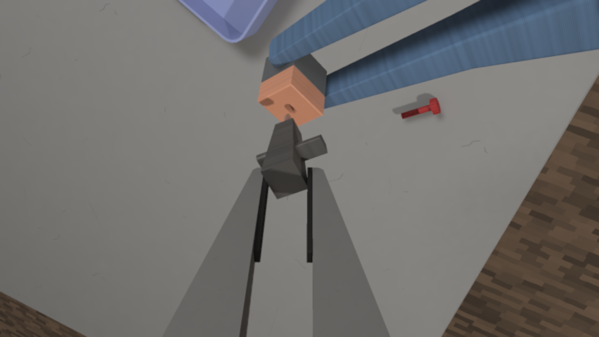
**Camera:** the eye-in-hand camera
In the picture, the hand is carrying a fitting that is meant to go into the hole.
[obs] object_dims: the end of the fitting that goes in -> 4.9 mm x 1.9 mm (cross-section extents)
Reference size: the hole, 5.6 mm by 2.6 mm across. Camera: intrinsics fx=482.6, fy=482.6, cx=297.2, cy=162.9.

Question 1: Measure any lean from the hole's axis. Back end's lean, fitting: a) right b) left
a

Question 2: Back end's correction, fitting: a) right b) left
b

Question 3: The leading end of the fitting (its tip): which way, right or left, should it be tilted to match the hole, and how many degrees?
Right, 2°

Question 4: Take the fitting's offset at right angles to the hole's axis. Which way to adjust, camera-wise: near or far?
Far.

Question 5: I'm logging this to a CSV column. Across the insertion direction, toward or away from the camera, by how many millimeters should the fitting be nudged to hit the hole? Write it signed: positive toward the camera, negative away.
-4.8

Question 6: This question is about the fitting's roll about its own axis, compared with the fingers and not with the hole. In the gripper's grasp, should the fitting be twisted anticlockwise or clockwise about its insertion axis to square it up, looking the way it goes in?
Clockwise

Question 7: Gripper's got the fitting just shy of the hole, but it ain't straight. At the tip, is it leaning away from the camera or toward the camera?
Away

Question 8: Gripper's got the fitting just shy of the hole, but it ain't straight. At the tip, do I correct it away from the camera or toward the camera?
Toward

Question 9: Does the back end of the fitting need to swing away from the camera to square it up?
Yes

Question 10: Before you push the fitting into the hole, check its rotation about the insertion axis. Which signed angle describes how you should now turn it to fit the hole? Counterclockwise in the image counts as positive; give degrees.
+13°

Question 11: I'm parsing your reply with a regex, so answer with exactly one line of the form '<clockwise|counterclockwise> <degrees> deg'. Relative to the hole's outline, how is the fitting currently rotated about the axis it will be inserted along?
clockwise 13 deg
